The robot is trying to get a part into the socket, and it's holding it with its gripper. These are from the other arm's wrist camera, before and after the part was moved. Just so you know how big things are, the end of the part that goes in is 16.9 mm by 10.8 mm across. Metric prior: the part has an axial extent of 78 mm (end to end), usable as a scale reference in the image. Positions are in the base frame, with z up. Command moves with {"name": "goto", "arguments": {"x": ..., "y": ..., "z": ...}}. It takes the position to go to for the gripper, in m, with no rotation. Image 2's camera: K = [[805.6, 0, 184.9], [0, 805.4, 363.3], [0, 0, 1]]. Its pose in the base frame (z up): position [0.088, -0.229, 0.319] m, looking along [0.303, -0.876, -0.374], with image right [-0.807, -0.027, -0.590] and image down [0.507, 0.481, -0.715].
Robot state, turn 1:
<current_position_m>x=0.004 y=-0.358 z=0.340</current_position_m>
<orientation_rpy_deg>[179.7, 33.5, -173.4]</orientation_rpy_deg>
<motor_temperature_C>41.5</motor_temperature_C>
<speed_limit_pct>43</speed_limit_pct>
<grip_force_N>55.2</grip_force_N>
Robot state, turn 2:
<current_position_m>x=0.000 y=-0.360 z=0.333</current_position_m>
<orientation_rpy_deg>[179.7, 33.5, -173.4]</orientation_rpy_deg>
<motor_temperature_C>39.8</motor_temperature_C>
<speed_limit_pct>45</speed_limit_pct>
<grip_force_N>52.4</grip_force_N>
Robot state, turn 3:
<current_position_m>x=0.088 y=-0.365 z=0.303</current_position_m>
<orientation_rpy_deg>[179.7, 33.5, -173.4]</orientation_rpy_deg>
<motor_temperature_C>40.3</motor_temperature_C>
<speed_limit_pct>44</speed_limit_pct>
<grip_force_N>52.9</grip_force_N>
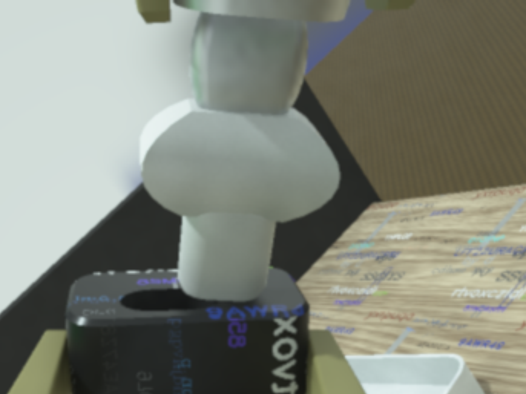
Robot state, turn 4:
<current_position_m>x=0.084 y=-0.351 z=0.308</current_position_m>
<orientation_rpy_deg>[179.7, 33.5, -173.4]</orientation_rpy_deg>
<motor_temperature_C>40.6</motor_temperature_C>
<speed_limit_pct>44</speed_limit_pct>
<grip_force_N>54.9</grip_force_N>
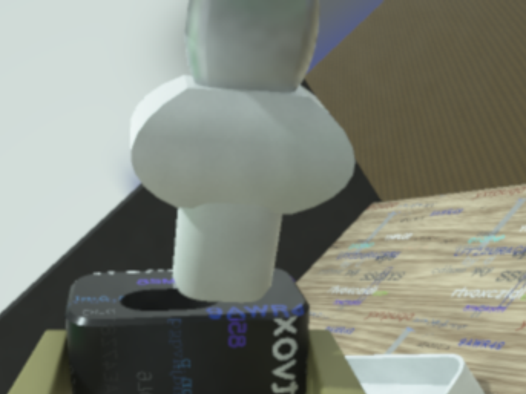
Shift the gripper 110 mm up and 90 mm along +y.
{"name": "goto", "arguments": {"x": 0.084, "y": -0.261, "z": 0.418}}
